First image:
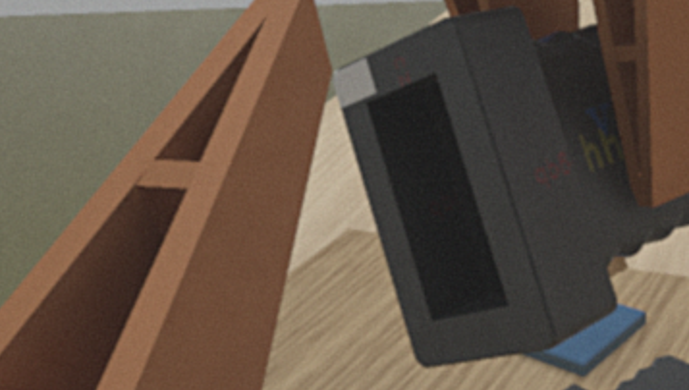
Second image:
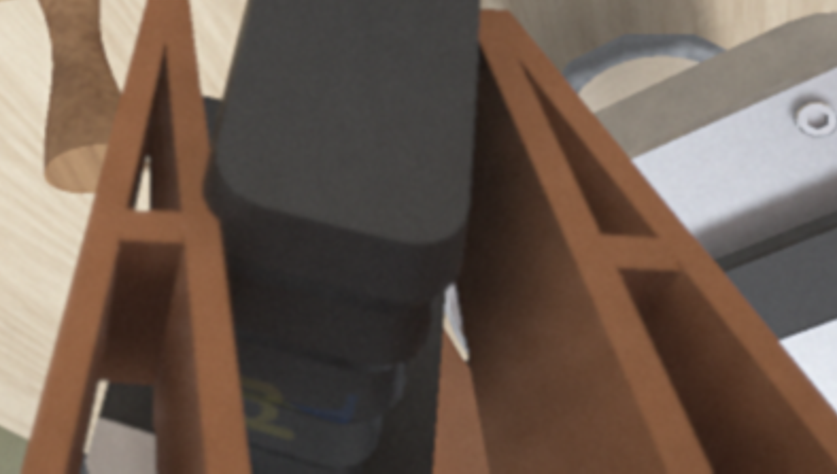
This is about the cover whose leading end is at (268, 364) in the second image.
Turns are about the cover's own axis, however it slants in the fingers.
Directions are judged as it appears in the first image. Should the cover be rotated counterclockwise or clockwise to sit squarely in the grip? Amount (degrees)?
clockwise, 15.3°
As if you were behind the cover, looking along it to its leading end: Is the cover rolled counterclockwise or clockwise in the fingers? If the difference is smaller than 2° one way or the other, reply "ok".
clockwise
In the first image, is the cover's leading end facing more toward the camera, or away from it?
toward
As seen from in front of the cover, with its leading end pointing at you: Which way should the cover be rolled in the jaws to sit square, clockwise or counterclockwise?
clockwise
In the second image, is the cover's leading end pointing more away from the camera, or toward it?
away
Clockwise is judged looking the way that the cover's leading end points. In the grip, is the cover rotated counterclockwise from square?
no
